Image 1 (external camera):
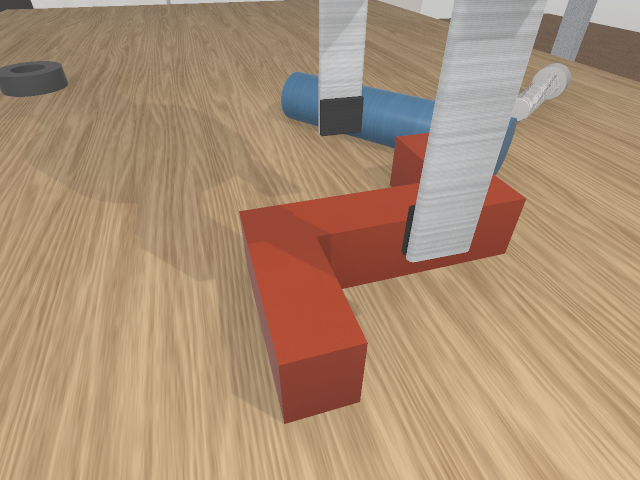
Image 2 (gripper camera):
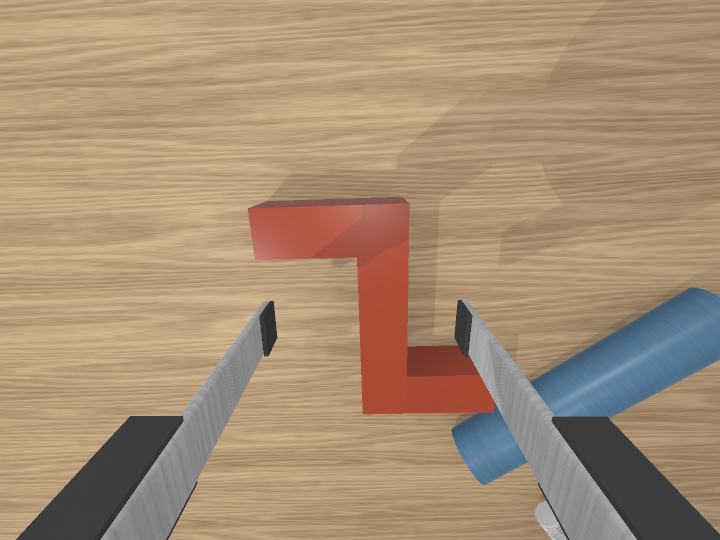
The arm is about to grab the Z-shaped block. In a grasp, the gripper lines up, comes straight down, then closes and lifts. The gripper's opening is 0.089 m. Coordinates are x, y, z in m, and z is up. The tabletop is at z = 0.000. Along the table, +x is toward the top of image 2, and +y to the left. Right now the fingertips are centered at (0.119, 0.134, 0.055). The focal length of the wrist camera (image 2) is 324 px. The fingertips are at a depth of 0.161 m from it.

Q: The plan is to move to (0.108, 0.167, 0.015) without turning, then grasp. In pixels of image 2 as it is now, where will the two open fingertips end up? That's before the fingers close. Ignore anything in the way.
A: (240, 306) and (383, 305)

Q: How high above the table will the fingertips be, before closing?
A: 0.015 m

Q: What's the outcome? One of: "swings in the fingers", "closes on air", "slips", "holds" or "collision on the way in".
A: collision on the way in

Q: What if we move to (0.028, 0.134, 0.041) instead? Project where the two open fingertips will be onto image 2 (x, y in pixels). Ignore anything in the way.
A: (293, 440) and (436, 440)

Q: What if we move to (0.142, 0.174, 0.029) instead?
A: (211, 260) and (372, 259)
